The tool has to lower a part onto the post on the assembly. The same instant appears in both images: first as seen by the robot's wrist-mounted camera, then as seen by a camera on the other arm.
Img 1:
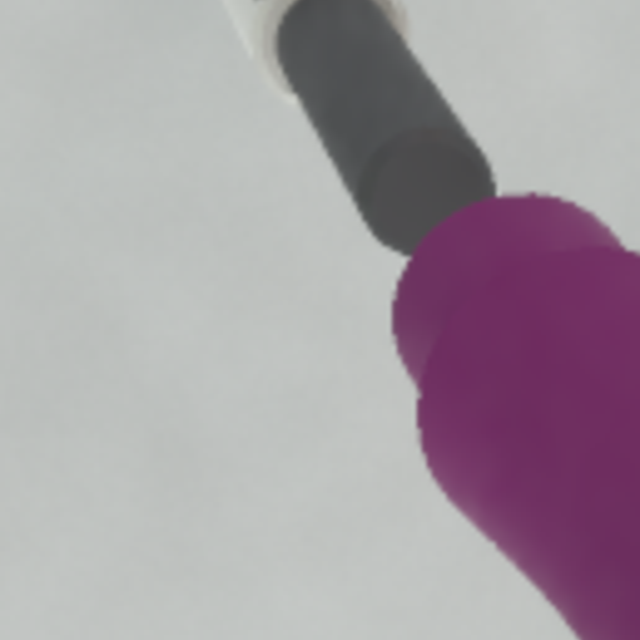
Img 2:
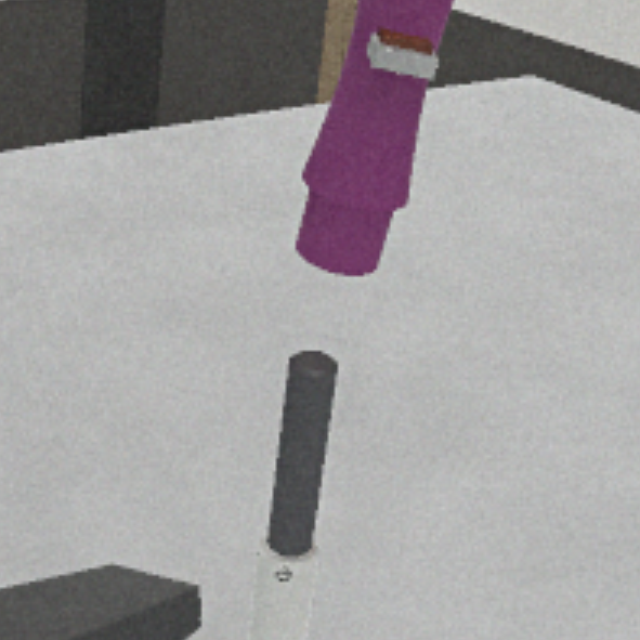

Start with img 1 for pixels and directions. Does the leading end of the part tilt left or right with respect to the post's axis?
left
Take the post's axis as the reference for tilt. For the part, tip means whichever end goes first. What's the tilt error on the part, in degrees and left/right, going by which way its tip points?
5° left
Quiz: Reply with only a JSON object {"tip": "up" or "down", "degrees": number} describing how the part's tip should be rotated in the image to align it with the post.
{"tip": "down", "degrees": 5}
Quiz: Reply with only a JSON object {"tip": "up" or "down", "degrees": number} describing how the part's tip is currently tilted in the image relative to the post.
{"tip": "up", "degrees": 5}
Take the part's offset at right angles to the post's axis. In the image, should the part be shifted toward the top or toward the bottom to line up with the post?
Toward the top
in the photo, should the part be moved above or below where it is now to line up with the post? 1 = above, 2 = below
1
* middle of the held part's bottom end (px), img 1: (512,306)
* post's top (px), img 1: (428,196)
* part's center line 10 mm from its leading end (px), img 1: (572,390)
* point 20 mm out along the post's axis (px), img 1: (500,311)
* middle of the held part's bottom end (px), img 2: (336,256)
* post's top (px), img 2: (313,359)
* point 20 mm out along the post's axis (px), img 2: (329,238)
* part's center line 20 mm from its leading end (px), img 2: (370,129)
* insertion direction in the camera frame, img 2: [-0.10, 0.92, 0.39]
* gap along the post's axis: 17.3 mm
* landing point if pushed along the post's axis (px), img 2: (322,360)
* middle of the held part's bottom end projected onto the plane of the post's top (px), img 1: (449,207)
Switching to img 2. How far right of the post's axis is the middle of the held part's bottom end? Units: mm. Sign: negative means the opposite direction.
+1.3
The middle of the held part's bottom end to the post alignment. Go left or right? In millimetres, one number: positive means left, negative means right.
+1.3
